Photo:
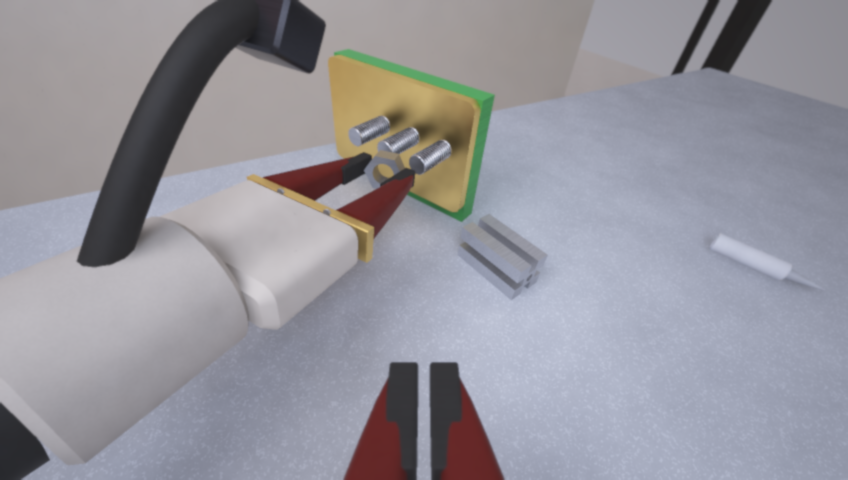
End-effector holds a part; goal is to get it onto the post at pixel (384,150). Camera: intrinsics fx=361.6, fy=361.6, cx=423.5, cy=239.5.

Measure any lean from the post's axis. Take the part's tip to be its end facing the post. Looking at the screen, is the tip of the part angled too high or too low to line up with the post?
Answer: Too high
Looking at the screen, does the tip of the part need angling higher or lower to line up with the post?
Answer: Lower
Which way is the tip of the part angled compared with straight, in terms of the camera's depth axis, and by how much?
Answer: Away from the camera, 24.7°
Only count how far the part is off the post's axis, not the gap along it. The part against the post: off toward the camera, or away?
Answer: toward the camera
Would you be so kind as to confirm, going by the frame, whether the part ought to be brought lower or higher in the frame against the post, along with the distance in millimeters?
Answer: Higher, 12.7 mm
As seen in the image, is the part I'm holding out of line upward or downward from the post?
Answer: downward
